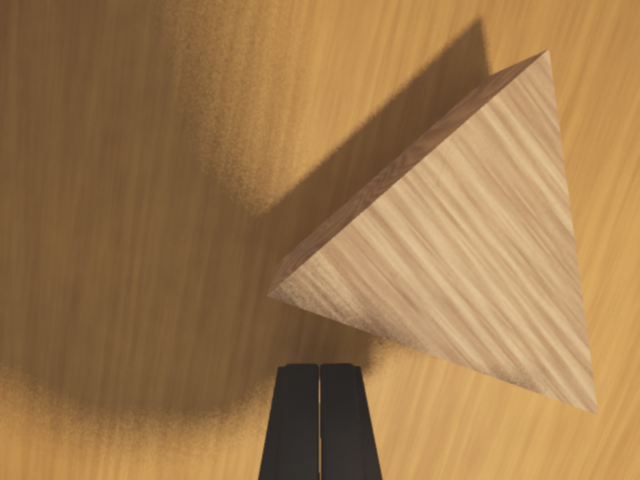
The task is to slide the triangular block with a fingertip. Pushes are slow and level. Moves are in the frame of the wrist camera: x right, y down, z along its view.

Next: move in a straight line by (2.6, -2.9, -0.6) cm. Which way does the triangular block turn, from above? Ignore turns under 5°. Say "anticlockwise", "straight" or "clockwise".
straight
